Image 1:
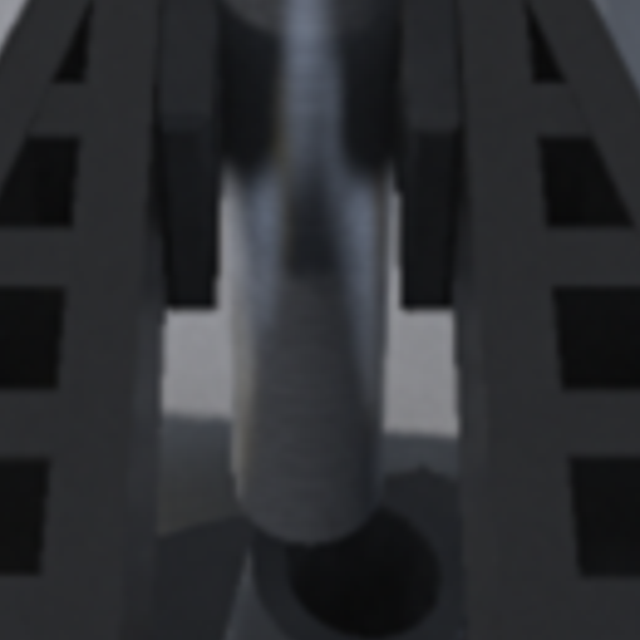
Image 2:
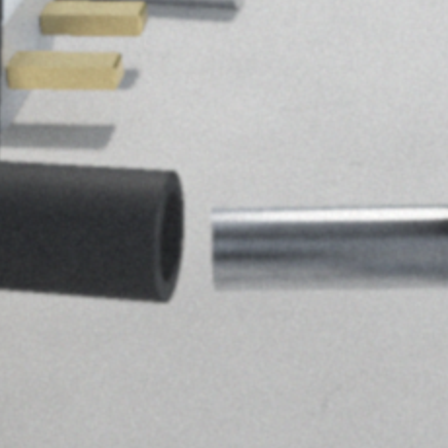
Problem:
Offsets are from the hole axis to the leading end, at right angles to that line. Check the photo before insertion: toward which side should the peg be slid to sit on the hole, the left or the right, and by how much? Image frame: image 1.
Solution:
The right, 4.4 mm
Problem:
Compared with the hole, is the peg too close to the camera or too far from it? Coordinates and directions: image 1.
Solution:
Too far
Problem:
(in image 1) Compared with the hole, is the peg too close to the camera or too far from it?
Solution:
Too far
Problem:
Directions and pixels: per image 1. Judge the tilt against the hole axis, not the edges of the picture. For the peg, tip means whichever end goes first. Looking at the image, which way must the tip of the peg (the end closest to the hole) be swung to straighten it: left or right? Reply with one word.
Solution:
left
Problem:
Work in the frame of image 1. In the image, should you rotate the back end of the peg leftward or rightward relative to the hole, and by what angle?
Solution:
Rightward, 9°
